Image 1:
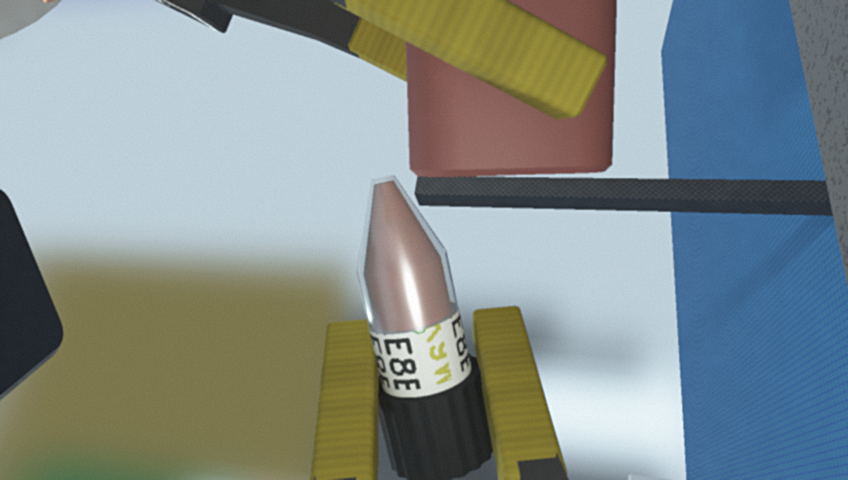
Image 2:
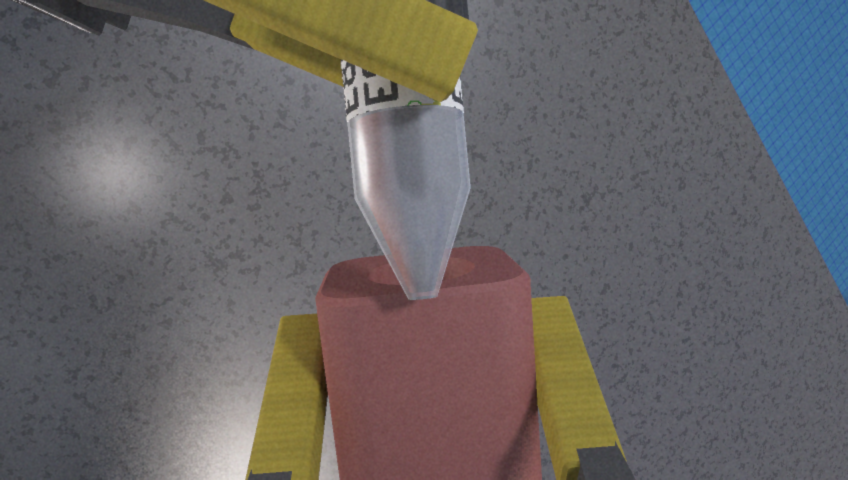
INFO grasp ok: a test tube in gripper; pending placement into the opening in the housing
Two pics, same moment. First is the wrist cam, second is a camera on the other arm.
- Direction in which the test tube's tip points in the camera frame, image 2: [0.10, 1.00, 0.00]
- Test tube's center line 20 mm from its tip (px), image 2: [407, 132]
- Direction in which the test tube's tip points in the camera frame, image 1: [-0.20, -0.96, -0.17]
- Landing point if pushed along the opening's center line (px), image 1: [382, 174]
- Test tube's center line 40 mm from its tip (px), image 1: [438, 425]
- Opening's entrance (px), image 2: [420, 269]
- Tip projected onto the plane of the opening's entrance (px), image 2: [423, 301]
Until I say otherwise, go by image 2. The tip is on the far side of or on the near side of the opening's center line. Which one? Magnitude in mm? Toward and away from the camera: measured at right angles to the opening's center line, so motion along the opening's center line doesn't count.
Near side, 16.2 mm
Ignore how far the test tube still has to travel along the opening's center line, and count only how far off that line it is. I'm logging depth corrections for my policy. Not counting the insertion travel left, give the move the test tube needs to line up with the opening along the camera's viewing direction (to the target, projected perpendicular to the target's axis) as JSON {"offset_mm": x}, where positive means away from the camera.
{"offset_mm": 16.2}
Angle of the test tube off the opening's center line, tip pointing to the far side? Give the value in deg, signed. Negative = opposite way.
-10
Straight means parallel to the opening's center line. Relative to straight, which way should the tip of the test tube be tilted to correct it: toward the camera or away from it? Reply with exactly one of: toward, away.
away
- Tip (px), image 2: [422, 297]
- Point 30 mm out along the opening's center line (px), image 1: [493, 363]
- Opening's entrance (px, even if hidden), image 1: [492, 171]
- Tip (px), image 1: [382, 177]
